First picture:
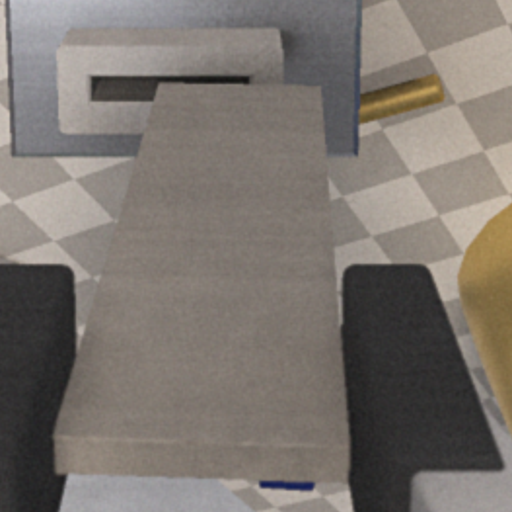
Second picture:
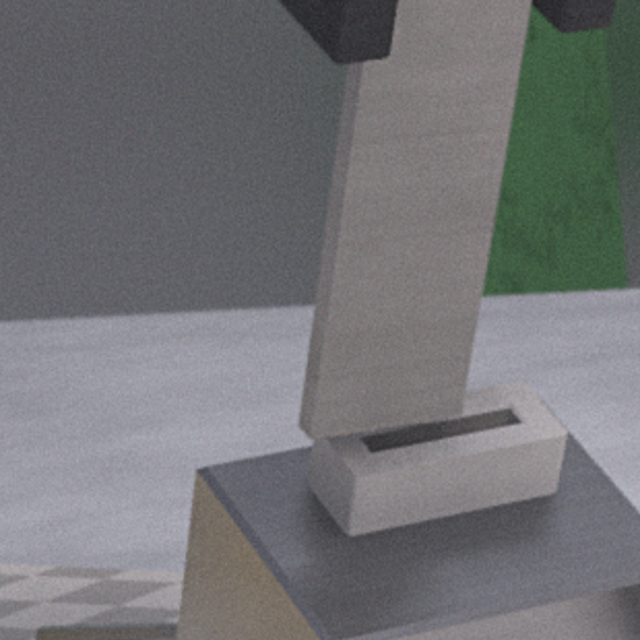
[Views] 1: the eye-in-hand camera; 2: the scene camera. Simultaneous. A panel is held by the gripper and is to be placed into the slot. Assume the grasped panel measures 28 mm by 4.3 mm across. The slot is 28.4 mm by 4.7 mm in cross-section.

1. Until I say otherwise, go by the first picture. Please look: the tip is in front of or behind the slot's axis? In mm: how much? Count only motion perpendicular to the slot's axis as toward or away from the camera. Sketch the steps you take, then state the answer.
The first picture: tip at (239, 95), slot at (170, 90)
The second picture: tip at (380, 422), slot at (442, 427)
Let g be the gap along the axis, d the offset away from the first picture's camera, and s the offset to the right in the first picture
s ≈ 12.2 mm
In the first picture it looks -1.2 mm out along the axis: 0.31 g + 0.94 d - 0.1 s = -1.2
In the second picture it looks -0.8 mm out along the axis: 0.82 g + 0.5 d - 0.27 s = -0.8
Solving: g = 3.8 mm, d = -1.2 mm
So: In front, 1.2 mm

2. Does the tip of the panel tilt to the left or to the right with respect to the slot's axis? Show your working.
Tip at (239, 95)
50 mm back along its center line: (223, 246)
If it were straight, that would be at (242, 219)
The difference has a component of 16.0 px to the left
At about 7.78 px/mm, that's 16.0 / 7.78 = 2.1 mm
Its tail end leans asin(2.1 / 50) = 2° that way, so its tip points to the right
So: Right

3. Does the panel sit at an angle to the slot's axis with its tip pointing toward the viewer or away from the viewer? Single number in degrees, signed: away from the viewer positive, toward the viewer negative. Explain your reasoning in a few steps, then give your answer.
If it were straight, the panel would be seen about 18° from end-on
It's seen about 23° from end-on
Its tail end leans 23 - 18 = 5° away from the viewer, so its tip points toward the viewer
So: -5

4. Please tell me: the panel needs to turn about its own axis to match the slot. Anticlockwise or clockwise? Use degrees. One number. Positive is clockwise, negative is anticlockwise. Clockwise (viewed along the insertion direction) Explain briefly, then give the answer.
Across its tip, its midline runs from (159, 94) to (320, 96)
Matched to the slot, that would run from (159, 94) to (320, 96)
So it's rolled about 0°
So: 0
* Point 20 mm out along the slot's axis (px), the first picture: (163, 129)
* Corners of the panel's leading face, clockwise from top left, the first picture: (159, 82), (320, 85), (320, 108), (159, 105)
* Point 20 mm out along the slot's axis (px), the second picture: (459, 327)
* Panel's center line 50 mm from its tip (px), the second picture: (423, 144)
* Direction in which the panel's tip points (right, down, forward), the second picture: [-0.14, 0.85, 0.51]
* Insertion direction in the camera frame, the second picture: [-0.13, 0.80, 0.59]
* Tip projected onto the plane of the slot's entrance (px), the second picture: (377, 441)
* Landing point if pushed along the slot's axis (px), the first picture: (239, 88)
